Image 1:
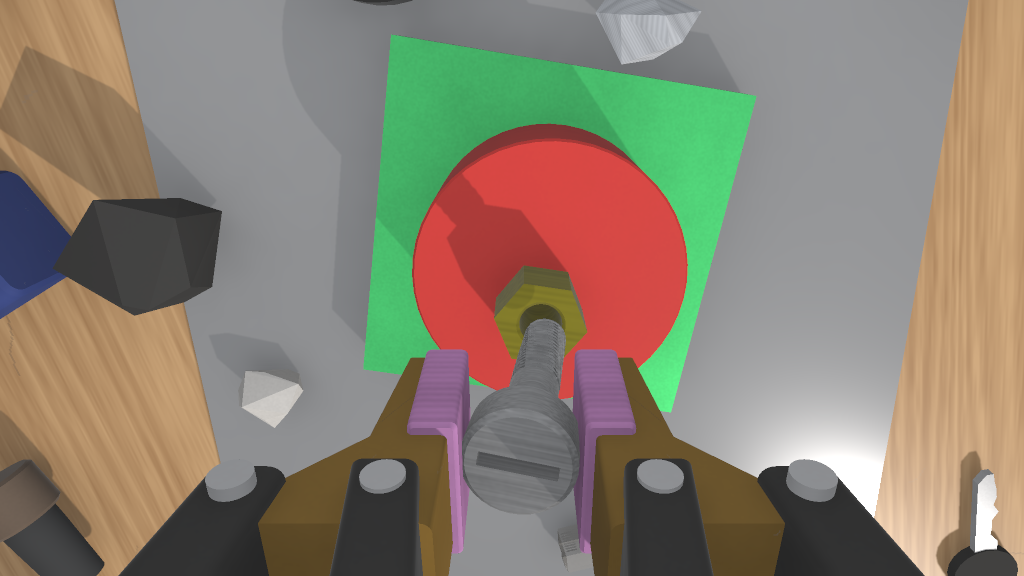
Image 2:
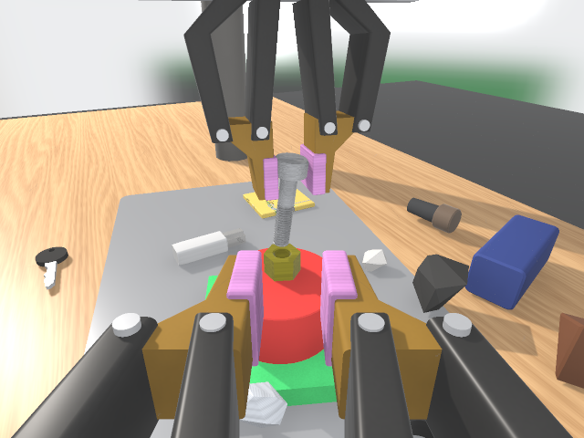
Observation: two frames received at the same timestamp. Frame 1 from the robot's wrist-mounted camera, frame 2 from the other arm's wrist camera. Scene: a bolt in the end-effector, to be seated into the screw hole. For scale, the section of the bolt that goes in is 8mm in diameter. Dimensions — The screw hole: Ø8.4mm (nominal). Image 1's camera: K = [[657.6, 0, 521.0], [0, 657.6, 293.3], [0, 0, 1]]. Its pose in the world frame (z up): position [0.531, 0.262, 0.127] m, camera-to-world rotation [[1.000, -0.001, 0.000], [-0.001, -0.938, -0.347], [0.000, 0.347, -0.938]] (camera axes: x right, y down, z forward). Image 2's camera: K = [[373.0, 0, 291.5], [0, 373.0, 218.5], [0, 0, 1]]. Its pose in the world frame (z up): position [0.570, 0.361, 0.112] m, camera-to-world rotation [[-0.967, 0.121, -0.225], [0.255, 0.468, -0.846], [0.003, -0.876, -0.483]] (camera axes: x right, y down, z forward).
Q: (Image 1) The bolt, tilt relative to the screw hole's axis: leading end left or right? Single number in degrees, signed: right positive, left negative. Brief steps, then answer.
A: Leading end at (545, 337)
30 mm back along its center line: (528, 414)
If it were straight, that would be at (552, 422)
The difference has a component of 22.4 px left
At about 6.94 px/mm, that's 22.4 / 6.94 = 3.2 mm
Its rear end leans asin(3.2 / 30) = 6° that way, so its leading end points right
Final answer: 6

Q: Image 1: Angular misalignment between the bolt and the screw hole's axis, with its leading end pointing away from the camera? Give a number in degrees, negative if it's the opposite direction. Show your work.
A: Leading end at (545, 337)
30 mm back along its center line: (528, 414)
If it were straight, that would be at (552, 422)
The difference has a component of 9.7 px towards the camera
At about 6.05 px/mm, that's 9.7 / 6.05 = 1.6 mm
Its rear end leans asin(1.6 / 30) = 3° that way, so its leading end points away from the camera
Final answer: 3

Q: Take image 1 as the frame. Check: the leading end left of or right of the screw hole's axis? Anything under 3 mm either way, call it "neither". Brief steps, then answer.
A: Leading end at (545, 337), screw hole at (540, 325)
Gap along the axis ≈ 5.9 mm
Pushed straight in, it lands at (544, 325)
Its miss has a component of 3.2 px right
Scale that way ≈ 5.12 px/mm
Offset = 3.2 / 5.12 = 0.6 mm
Final answer: neither
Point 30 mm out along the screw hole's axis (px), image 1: (546, 402)
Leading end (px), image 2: (280, 242)
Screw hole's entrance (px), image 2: (282, 252)
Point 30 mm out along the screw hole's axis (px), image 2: (281, 197)
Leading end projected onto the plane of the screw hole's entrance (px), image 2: (281, 252)
